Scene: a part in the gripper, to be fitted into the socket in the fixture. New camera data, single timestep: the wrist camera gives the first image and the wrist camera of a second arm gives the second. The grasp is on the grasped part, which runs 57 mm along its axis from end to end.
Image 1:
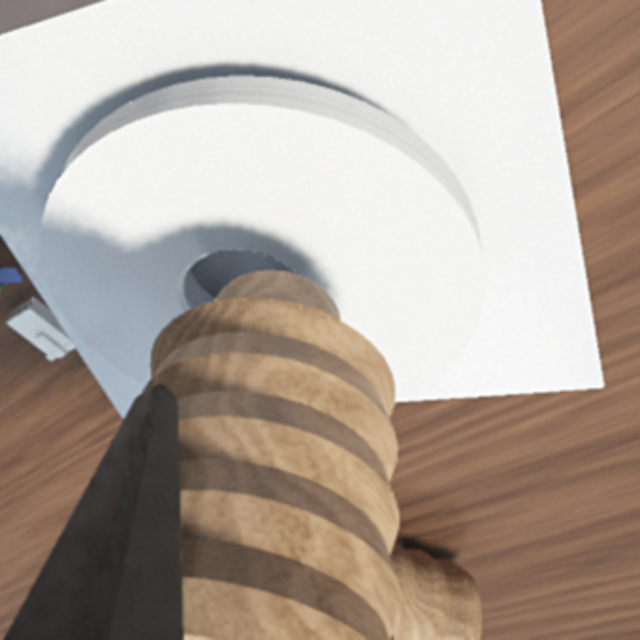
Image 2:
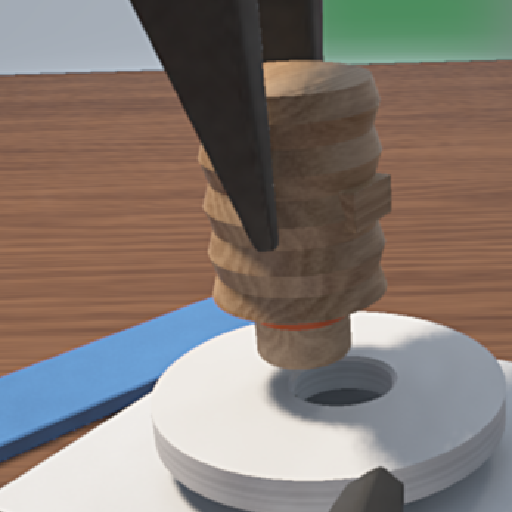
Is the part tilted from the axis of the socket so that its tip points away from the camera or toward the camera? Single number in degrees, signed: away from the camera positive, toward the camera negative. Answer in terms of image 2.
0

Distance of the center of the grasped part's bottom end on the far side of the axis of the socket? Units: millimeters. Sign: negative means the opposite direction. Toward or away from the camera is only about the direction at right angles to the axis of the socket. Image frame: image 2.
2.1

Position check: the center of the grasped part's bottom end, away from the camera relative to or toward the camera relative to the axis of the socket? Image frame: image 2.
away

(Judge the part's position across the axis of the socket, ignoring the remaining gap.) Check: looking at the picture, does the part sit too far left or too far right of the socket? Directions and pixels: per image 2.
Too far left

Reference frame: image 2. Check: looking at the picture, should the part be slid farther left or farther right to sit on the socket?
Farther right
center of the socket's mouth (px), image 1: [243, 299]
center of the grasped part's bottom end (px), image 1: [277, 313]
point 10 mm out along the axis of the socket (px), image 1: [235, 344]
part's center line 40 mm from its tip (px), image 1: [246, 556]
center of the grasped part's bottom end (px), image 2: [304, 349]
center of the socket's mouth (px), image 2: [342, 379]
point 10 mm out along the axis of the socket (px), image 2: [340, 336]
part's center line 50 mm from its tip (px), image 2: [287, 112]
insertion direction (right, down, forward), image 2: [0.03, 0.93, 0.37]
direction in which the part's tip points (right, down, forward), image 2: [0.03, 0.92, 0.38]
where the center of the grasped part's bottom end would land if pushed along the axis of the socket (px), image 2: [306, 377]
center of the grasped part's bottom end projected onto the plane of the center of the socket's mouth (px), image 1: [280, 283]

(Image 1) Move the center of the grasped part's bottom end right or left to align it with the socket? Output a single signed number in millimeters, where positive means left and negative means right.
5.7

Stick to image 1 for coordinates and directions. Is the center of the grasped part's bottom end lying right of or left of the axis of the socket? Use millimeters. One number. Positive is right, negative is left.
5.7
